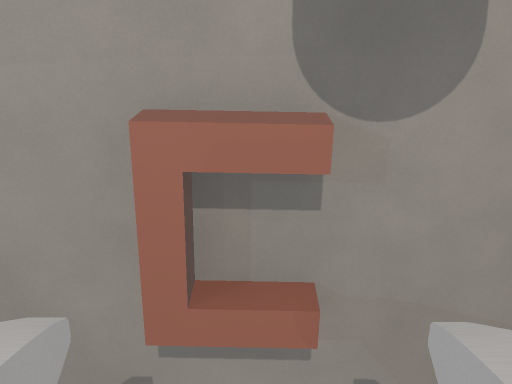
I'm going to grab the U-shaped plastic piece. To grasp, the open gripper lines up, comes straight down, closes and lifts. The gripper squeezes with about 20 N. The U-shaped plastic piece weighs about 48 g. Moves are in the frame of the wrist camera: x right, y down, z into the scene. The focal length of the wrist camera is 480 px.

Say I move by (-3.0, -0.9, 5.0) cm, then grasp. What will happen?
The fingers miss it, and close on air.
